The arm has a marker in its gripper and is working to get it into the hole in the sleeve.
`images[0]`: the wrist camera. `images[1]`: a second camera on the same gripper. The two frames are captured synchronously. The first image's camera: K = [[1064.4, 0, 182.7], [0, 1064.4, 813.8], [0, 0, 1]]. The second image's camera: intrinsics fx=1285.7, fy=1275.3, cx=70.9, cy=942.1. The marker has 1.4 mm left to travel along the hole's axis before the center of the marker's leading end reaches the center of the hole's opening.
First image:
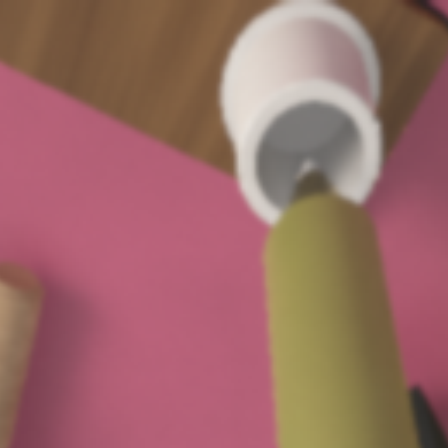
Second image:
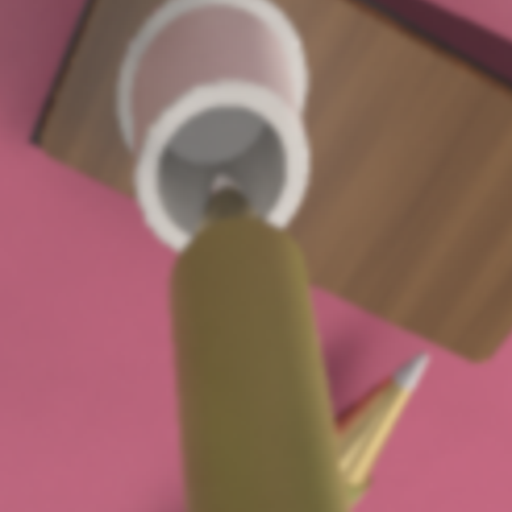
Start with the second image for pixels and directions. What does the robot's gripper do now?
It's lined up and straight, so push it straight in.
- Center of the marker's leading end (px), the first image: (309, 165)
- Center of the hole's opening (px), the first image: (309, 161)
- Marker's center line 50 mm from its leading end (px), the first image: (333, 348)
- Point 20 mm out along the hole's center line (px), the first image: (318, 226)
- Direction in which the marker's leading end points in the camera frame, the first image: [0.00, -0.83, 0.55]
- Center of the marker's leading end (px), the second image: (222, 181)
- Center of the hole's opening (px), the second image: (221, 176)
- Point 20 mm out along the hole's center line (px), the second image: (231, 254)
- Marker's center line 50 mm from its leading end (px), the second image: (251, 400)
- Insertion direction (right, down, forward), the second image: [0.00, -0.83, 0.55]
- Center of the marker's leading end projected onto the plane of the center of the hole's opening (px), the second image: (222, 176)
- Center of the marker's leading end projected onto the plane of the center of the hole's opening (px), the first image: (309, 161)
